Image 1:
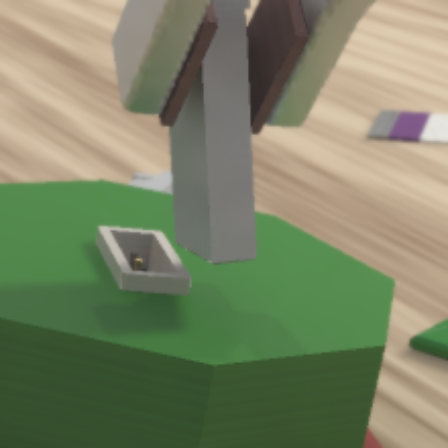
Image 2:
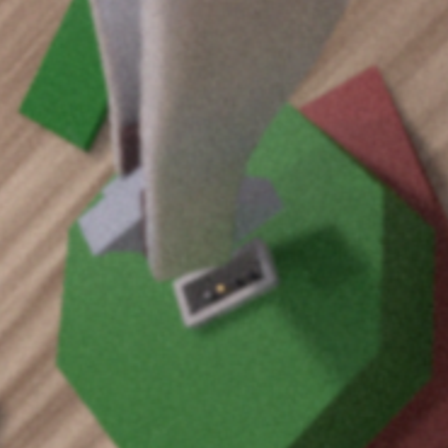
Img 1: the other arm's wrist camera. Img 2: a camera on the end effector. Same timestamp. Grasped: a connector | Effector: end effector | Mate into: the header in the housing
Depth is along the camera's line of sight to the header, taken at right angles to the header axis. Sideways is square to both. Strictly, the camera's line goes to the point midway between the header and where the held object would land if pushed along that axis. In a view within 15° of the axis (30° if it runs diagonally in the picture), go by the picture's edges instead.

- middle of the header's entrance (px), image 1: [143, 251]
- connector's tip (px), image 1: [214, 252]
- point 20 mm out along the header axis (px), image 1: [172, 80]
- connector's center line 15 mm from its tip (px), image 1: [208, 115]
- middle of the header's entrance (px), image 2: [222, 281]
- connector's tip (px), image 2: [245, 217]
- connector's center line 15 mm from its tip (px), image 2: [185, 212]
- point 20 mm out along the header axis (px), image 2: [149, 246]
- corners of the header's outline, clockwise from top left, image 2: [181, 285], [254, 246], [265, 277], [190, 316]
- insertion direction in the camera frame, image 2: [0.53, 0.25, 0.81]
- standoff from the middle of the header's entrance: 3.4 mm
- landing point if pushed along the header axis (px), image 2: [256, 224]
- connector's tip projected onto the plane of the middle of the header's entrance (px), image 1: [209, 281]
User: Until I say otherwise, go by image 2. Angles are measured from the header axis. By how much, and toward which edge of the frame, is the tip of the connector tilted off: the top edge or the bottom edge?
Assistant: 14° toward the top edge
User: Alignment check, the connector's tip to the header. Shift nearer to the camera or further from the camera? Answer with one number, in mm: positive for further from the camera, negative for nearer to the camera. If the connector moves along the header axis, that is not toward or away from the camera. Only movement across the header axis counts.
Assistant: +0.6
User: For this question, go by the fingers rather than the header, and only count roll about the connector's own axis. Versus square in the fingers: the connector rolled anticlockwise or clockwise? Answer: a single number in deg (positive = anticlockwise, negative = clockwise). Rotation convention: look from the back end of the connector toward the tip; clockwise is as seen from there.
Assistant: 0
